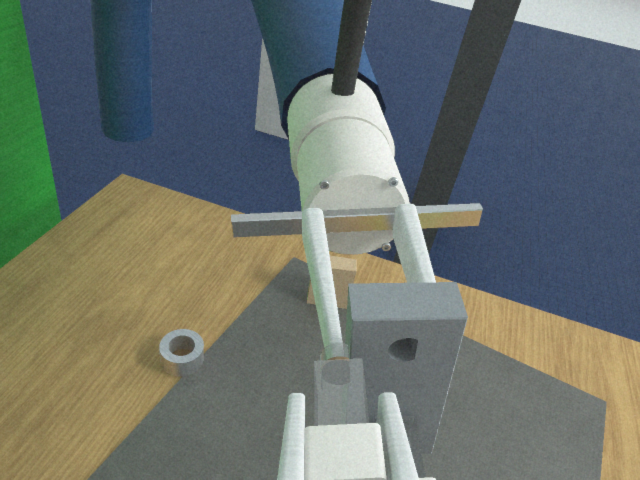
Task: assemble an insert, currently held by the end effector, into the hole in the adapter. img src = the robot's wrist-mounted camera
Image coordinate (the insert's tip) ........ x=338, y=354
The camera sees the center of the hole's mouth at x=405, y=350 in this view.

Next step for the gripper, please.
Swing the insert's rear end 4° away from the camera, pivoting on its tip. Twist it 4° clockwise, as seen from its rear end. Move the insert 21.8 mm right and 3.8 mm away from the camera. Then slide it straight in.

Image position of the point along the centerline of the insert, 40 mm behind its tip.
x=344, y=471

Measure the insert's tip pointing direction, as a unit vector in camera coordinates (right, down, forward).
[-0.01, -0.57, 0.82]

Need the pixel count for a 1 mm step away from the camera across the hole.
2.0

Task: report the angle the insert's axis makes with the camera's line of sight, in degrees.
48°

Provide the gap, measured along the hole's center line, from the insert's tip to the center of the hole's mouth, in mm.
1.8 mm

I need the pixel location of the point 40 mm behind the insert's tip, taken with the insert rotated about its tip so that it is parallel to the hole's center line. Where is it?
x=346, y=477

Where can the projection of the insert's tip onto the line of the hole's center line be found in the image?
x=406, y=354

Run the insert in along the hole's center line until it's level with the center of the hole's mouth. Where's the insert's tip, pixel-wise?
x=338, y=350
